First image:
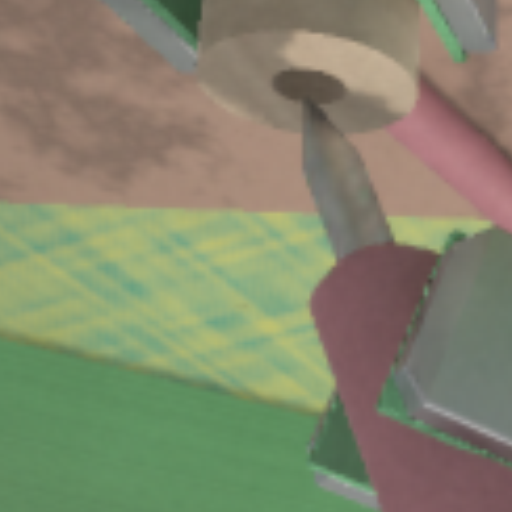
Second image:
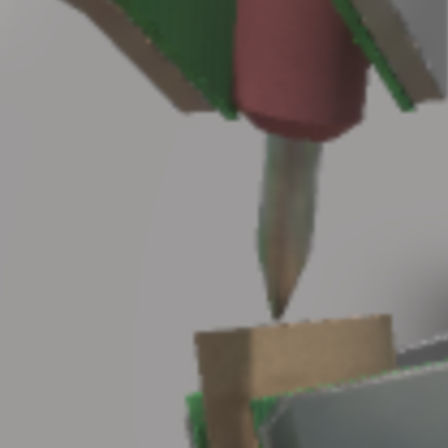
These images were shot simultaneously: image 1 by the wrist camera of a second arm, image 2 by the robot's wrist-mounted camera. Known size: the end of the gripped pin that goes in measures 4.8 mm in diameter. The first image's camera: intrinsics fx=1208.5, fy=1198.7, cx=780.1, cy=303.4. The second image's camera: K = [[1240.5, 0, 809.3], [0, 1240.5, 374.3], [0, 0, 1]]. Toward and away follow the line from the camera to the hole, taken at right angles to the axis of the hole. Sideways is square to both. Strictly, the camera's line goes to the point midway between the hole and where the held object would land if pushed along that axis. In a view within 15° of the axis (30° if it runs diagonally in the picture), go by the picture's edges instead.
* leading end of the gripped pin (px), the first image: [307, 100]
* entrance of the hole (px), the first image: [309, 87]
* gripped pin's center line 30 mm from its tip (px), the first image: [420, 389]
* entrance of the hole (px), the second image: [294, 323]
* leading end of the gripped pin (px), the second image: [276, 320]
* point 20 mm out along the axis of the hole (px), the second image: [267, 112]
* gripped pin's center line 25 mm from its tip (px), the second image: [302, 58]
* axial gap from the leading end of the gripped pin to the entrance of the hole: 0.4 mm
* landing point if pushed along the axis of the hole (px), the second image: [277, 324]
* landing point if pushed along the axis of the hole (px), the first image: [307, 95]
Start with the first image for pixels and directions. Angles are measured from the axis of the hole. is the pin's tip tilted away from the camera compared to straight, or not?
yes
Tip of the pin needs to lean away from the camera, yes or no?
No
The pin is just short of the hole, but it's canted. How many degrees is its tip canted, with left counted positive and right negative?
+18°
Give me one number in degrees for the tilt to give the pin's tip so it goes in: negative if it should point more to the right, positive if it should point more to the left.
-18°
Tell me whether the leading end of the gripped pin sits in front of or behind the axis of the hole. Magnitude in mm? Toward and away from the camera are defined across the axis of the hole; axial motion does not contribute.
behind, 1.6 mm
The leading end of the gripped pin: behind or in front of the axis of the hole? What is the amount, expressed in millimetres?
behind, 1.6 mm
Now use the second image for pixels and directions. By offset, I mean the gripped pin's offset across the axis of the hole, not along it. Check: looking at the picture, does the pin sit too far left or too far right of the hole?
Too far left
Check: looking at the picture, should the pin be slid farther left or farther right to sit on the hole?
Farther right
